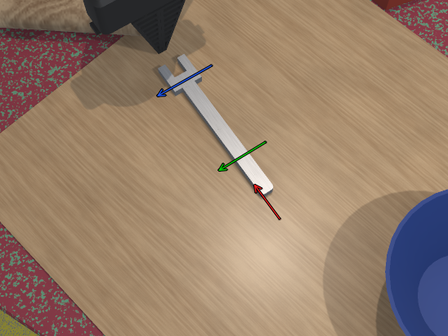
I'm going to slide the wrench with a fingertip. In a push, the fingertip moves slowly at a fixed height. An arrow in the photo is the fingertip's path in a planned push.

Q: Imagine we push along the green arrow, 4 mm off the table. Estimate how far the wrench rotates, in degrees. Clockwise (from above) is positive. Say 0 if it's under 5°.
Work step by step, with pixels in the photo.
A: The push goes from (265, 142) to (219, 170).
In the photo, it goes mostly left.
The center of mass is at (213, 119).
The push's line passes below the center of mass.
Pushing left, below the center of mass, turns it clockwise.
Answer: 22
